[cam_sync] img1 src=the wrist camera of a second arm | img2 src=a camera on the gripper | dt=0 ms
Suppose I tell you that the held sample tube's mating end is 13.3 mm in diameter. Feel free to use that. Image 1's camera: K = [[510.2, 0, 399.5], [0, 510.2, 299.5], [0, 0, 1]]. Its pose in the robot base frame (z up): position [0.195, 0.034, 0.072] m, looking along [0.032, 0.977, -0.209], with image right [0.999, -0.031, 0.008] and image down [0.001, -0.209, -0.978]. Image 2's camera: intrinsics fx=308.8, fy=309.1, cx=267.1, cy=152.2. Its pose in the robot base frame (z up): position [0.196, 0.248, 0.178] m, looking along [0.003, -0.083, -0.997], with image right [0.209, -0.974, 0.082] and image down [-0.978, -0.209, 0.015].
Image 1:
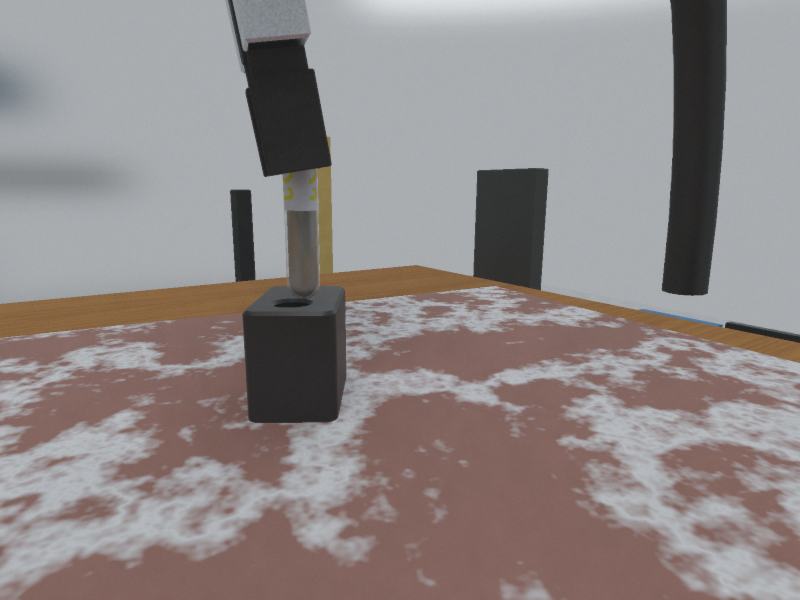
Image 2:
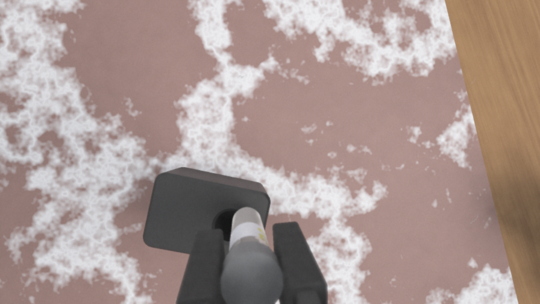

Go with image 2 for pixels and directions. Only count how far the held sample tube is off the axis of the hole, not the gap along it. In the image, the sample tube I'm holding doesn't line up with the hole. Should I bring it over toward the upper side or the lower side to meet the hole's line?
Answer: lower
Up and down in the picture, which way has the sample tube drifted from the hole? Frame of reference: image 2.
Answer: Up
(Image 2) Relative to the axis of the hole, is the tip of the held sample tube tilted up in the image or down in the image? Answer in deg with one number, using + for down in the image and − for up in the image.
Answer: 0
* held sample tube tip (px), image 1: (304, 298)
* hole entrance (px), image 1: (291, 302)
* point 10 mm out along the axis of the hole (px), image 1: (290, 279)
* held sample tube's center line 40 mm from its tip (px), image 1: (300, 198)
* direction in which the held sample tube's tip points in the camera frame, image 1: [-0.01, 0.98, 0.21]
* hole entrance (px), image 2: (230, 226)
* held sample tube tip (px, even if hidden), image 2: (246, 218)
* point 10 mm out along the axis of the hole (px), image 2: (229, 232)
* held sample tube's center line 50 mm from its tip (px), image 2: (249, 253)
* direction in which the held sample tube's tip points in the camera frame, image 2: [-0.09, -0.01, 1.00]
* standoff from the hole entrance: 3 mm
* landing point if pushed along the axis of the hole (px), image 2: (246, 216)
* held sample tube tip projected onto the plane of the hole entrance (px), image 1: (304, 306)
